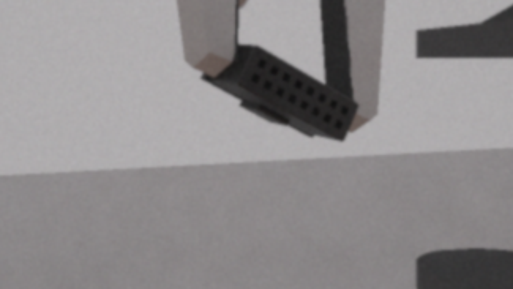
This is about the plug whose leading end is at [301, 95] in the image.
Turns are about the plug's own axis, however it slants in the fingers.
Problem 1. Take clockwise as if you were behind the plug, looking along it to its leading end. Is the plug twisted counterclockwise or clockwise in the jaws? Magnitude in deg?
Counterclockwise, 6 degrees
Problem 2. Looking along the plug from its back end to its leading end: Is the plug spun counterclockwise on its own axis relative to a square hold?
Yes
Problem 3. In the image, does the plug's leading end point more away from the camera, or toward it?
Toward
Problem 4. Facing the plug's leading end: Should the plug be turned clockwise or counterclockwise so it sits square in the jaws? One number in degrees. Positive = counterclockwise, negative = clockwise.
+6
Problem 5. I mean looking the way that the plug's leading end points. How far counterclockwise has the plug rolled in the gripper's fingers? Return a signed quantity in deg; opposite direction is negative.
+6
